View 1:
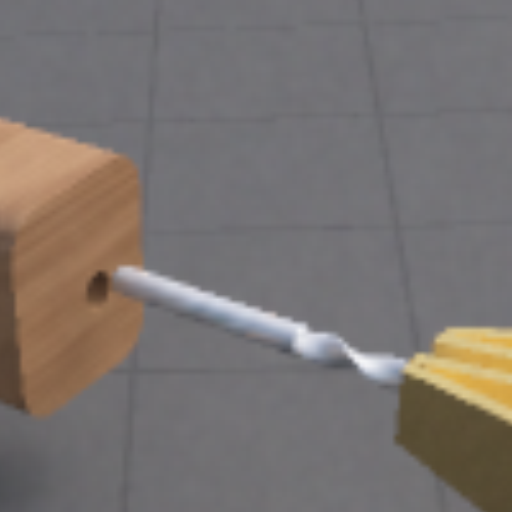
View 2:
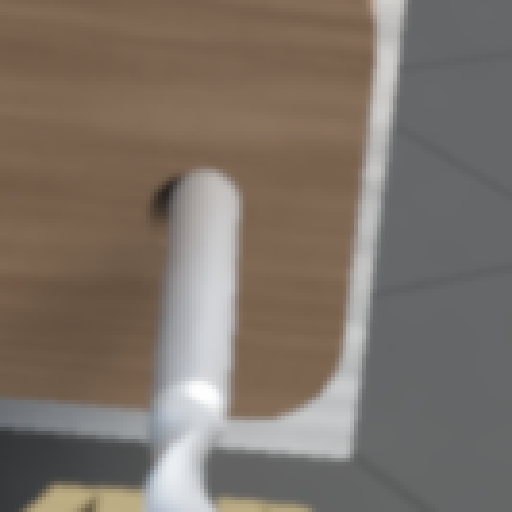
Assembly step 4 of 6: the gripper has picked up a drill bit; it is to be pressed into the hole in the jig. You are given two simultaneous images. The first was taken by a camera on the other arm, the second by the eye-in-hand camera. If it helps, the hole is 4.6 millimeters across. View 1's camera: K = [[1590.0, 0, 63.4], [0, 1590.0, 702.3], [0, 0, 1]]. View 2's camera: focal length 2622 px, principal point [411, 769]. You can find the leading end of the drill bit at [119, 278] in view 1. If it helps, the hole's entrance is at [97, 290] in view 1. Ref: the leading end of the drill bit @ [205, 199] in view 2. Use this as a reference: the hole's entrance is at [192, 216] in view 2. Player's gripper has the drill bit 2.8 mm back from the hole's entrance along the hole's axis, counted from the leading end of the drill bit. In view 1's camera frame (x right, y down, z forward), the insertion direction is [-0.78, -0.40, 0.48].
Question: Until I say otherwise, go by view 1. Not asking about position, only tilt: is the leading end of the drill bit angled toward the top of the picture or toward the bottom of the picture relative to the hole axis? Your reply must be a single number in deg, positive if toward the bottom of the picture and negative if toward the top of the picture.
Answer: 0
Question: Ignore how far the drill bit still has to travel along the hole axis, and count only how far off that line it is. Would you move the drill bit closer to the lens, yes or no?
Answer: No
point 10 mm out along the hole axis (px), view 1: [167, 315]
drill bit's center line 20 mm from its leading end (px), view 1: [266, 329]
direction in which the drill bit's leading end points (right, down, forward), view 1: [-0.78, -0.40, 0.48]
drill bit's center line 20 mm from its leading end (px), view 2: [192, 373]
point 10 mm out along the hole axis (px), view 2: [185, 296]
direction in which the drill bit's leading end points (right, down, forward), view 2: [-0.03, -0.57, 0.82]
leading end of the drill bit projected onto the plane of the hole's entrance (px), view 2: [207, 179]
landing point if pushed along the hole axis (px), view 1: [100, 272]
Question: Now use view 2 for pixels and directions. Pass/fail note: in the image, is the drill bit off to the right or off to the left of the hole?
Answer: Off to the right
